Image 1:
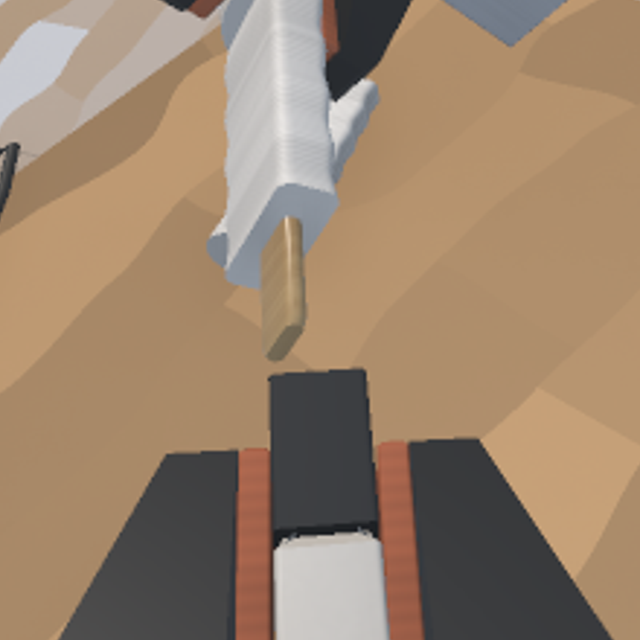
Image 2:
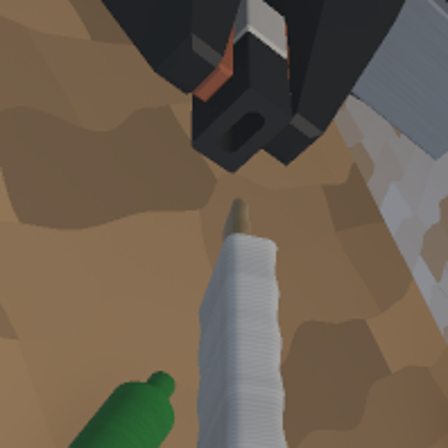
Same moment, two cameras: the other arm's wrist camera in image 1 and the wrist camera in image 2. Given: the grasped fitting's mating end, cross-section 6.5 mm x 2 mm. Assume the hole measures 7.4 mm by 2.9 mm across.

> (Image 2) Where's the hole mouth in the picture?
[241, 132]

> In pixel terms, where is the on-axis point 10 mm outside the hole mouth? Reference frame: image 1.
[312, 309]

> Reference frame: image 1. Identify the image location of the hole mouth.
[319, 414]

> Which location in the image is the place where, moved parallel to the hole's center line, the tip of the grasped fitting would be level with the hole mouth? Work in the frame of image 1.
[288, 445]

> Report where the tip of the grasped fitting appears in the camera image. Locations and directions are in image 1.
[284, 343]

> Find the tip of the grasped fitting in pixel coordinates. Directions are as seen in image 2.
[235, 214]

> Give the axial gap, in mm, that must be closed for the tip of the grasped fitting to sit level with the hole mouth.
9.8 mm

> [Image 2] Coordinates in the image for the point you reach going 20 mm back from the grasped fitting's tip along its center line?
[237, 340]

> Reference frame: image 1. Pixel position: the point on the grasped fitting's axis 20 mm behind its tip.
[277, 169]

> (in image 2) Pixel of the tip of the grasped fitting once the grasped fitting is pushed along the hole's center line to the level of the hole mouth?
[234, 162]

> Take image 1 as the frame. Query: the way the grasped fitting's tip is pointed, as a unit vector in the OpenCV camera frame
[0.13, 0.76, -0.64]

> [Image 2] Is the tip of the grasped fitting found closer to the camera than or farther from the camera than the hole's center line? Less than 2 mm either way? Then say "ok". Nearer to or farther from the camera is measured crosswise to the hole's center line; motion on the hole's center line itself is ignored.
farther

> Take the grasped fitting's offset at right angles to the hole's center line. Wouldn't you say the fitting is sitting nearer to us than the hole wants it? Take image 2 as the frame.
No

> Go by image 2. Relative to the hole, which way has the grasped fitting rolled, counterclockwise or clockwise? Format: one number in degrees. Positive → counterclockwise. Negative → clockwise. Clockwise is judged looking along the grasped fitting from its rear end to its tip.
25

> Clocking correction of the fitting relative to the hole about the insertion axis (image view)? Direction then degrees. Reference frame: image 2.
CW 25 deg

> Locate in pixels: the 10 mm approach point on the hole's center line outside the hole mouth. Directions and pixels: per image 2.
[242, 185]

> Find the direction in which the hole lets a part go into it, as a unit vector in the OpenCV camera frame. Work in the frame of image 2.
[-0.08, -0.75, 0.66]
